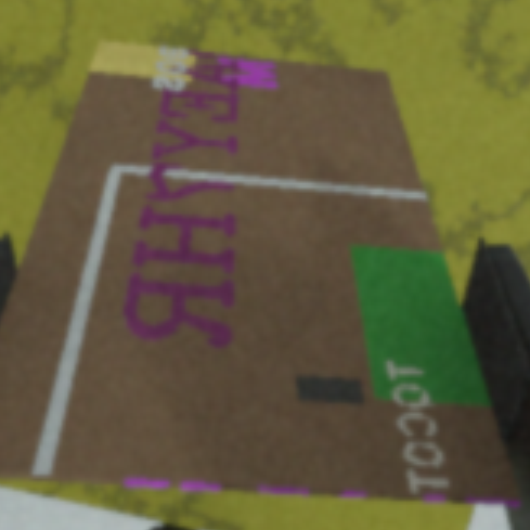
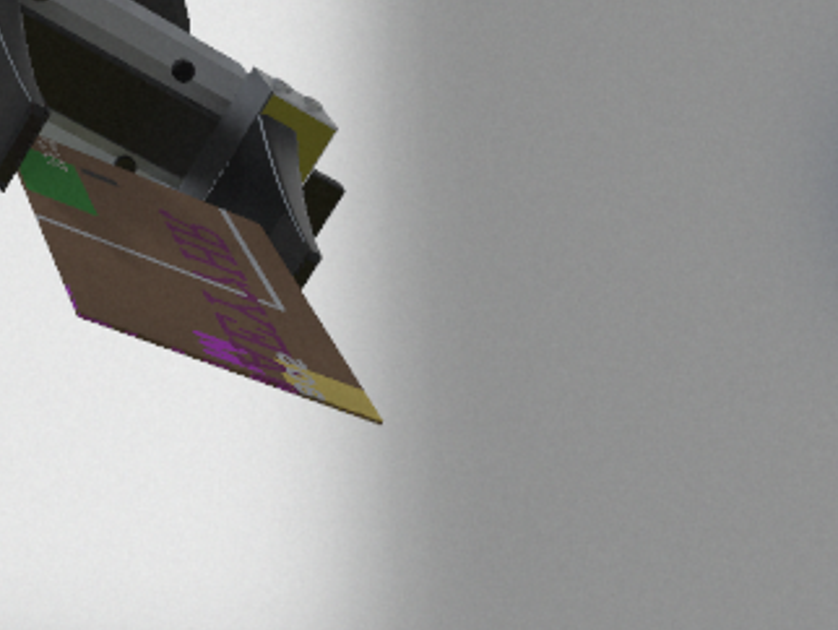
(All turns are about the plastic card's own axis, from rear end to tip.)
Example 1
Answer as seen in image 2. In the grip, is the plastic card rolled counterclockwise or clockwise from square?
counterclockwise
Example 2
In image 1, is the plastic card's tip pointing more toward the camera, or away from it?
away
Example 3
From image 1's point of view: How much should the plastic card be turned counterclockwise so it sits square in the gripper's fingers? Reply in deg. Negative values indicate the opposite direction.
6
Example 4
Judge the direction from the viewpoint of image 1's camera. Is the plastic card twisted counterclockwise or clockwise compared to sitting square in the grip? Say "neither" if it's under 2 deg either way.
clockwise
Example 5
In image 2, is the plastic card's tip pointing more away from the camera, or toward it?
toward
